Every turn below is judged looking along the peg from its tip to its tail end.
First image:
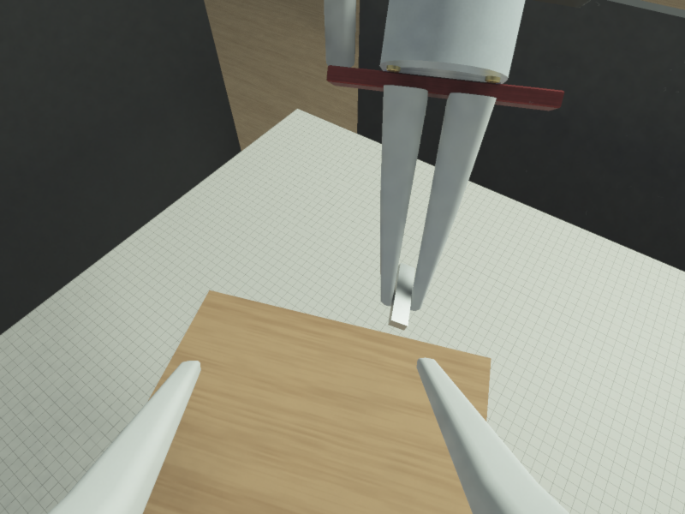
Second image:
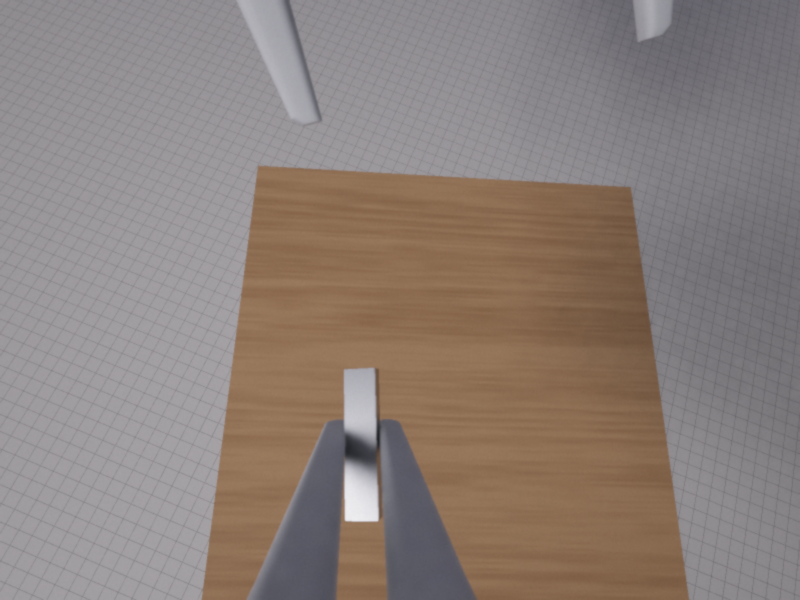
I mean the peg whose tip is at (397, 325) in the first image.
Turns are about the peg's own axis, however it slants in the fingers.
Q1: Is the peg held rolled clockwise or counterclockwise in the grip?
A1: clockwise
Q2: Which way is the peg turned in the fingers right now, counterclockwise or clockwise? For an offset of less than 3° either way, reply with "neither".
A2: clockwise
